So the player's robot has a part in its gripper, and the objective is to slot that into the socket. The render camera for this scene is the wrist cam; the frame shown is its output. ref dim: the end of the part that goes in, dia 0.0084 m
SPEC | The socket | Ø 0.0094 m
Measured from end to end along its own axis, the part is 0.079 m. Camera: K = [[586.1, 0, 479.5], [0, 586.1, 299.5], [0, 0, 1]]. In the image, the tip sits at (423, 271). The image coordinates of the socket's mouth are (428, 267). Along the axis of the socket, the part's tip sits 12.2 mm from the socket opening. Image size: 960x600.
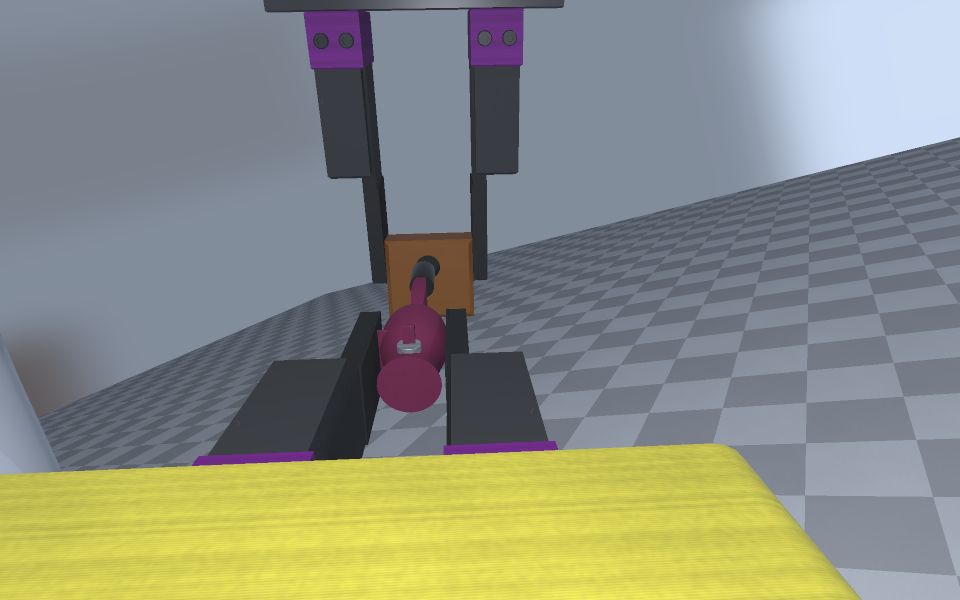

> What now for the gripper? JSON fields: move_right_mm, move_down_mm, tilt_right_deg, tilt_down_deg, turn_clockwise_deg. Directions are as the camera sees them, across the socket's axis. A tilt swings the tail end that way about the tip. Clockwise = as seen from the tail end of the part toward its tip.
{"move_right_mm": 1.1, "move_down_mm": 1.5, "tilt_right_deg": 0, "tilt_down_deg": -6, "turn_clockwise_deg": 0}
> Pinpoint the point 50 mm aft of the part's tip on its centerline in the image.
(416, 332)
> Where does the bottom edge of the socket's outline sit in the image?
(428, 278)
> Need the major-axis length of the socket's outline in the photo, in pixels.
24 px
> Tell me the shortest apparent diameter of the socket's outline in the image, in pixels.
23 px
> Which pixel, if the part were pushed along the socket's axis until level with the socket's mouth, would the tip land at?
(425, 263)
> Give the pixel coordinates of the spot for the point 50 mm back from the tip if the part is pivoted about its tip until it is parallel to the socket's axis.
(415, 315)
